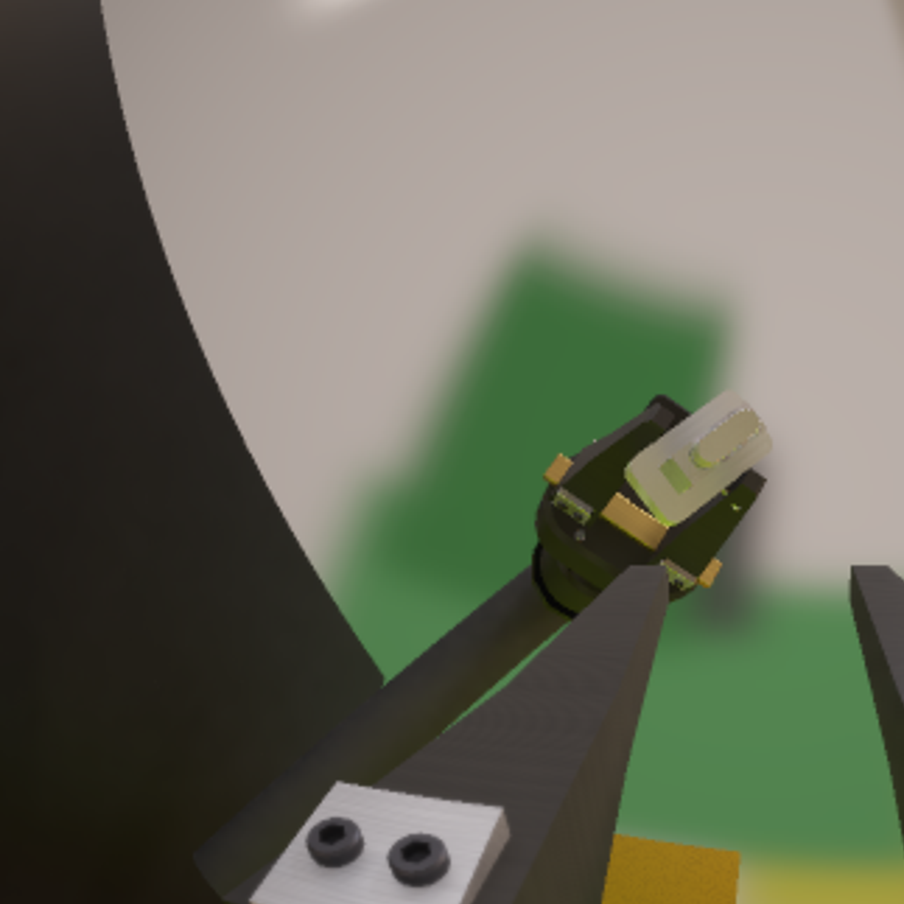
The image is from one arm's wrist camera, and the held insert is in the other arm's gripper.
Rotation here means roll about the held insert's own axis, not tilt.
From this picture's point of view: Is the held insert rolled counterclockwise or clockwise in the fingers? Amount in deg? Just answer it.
19° clockwise
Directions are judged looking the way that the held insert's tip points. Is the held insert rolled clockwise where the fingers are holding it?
No
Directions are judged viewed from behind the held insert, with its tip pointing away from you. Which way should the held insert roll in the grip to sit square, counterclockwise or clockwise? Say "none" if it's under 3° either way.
Clockwise
